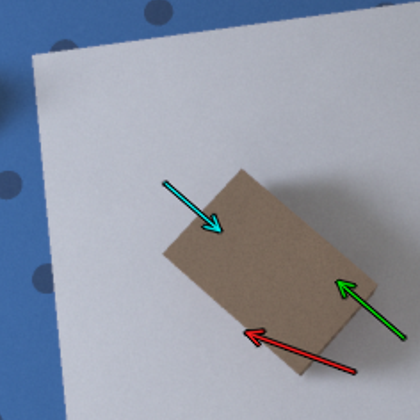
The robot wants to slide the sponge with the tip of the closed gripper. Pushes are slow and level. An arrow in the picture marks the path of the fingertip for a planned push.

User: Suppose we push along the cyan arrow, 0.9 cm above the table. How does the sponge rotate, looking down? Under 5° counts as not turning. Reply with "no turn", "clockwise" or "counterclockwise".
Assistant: no turn
